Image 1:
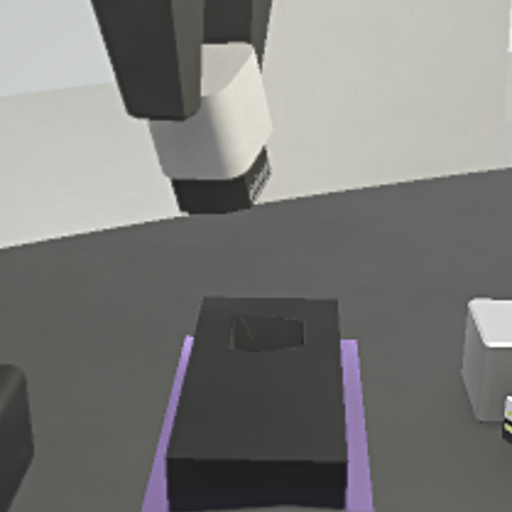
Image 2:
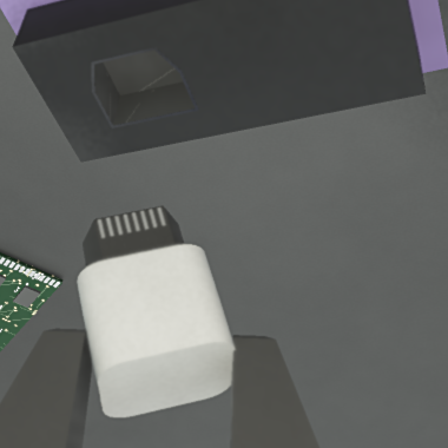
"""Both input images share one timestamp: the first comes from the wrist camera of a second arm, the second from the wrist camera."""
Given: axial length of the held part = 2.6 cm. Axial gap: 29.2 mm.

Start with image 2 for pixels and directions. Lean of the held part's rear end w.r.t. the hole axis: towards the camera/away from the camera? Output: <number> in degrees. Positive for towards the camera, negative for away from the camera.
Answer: -1
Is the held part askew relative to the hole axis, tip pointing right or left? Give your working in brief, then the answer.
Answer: Tip at [130, 237]
20 mm back along its center line: [158, 344]
If it were straight, that would be at [111, 341]
The difference has a component of 46.8 px right
At about 6.83 px/mm, that's 46.8 / 6.83 = 6.9 mm
Its rear end leans asin(6.9 / 20) = 20° that way, so its tip points left
Answer: Left
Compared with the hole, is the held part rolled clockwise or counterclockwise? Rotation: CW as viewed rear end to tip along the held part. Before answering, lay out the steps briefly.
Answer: Across its tip, its midline runs from [82, 247] to [178, 227]
Matched to the hole, that would run from [86, 255] to [175, 218]
So it's rolled about 19° clockwise
Answer: Clockwise
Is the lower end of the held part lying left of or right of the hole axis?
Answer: Right
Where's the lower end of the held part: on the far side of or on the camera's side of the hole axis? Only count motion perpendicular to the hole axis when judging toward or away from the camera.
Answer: Far side
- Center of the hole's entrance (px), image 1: [267, 332]
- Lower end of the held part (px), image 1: [228, 190]
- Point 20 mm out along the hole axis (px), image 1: [267, 237]
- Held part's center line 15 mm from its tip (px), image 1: [211, 122]
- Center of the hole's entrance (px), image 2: [139, 87]
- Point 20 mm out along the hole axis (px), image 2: [123, 165]
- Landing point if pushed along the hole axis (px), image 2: [152, 118]
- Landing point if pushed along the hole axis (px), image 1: [230, 331]
